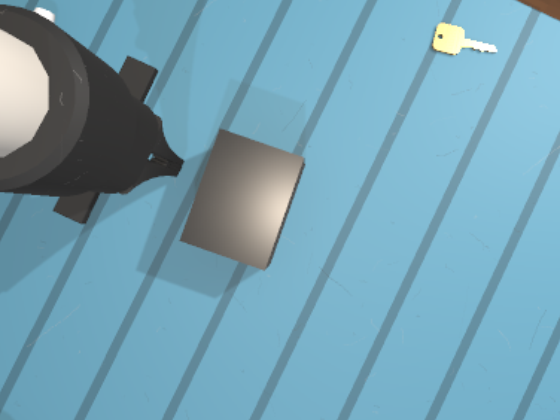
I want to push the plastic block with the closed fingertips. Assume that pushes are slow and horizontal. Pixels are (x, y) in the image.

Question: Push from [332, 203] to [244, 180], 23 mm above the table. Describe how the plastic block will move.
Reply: It slides, and turns counterclockwise by about 25° (seen from above).

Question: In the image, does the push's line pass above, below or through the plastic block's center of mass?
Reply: Above it

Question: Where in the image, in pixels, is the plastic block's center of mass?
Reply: [246, 200]

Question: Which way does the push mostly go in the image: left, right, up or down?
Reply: left
